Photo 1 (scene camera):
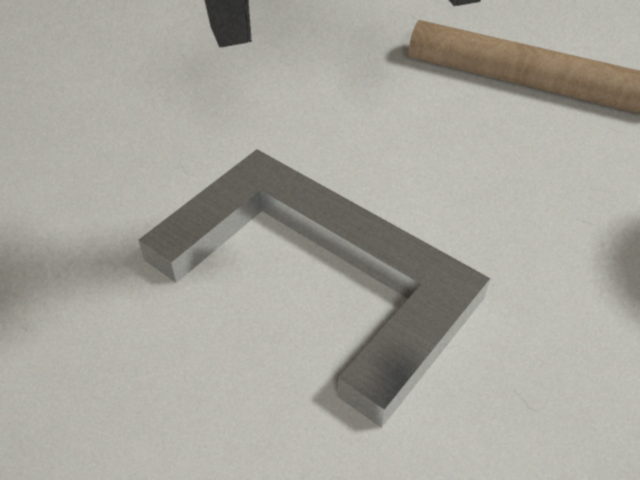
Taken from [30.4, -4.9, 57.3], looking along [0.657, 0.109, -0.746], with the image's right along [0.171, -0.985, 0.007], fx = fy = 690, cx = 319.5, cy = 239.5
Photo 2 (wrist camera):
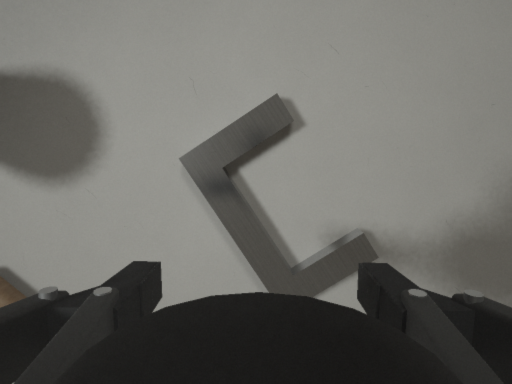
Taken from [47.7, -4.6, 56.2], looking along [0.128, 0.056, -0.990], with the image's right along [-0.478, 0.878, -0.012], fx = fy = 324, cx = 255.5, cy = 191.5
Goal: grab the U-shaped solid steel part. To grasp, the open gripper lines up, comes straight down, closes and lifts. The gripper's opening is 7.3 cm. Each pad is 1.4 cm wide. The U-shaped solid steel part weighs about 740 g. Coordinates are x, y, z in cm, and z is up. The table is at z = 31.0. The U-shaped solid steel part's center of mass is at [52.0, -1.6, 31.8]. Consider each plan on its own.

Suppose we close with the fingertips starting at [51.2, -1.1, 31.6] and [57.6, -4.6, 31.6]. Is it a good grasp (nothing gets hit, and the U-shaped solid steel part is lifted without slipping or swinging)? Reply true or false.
true

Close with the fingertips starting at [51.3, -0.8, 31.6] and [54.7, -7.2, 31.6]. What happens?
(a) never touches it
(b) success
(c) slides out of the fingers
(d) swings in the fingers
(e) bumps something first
d

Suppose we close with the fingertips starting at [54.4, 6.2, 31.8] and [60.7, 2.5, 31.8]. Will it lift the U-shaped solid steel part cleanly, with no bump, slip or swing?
No.

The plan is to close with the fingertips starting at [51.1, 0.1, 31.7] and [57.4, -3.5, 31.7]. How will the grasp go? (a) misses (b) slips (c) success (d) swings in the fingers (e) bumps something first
c

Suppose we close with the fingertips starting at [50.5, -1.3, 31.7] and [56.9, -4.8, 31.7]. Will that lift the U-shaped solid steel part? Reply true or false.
true

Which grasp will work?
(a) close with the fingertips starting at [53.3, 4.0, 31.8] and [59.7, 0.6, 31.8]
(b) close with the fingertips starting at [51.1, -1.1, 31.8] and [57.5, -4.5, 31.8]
(b)

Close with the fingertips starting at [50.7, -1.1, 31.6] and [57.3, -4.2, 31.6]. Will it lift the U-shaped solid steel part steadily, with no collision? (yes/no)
yes

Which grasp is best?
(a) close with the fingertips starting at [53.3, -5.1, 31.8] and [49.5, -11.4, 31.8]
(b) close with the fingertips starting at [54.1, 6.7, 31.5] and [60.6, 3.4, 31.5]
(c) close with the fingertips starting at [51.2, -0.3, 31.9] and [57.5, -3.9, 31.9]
(c)
